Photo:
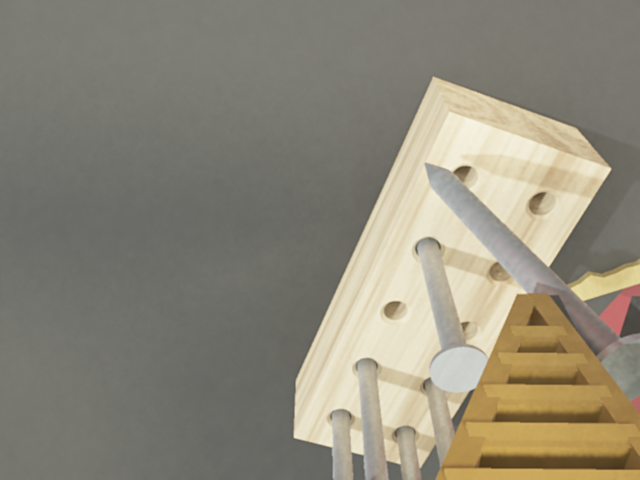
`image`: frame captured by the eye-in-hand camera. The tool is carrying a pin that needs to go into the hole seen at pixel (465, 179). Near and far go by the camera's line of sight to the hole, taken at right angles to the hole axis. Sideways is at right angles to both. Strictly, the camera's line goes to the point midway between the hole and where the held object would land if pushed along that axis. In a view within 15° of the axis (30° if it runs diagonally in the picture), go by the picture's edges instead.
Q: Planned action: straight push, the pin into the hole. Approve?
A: No. Swing the pin's tail end 14° left and 7° toward the camera, pivoting on its tip. Move the pin 6.4 mm right and 12.4 mm away from the camera. Then guide it straight in.
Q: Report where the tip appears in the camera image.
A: (425, 163)
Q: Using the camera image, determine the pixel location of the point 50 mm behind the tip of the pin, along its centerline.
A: (568, 312)
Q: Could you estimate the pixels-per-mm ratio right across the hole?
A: 4.6
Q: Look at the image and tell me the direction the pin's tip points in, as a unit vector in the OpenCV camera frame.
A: [-0.27, -0.51, 0.82]
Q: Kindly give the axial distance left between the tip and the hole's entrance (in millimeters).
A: 10.8 mm
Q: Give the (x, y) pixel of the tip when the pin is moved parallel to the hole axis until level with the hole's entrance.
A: (419, 142)
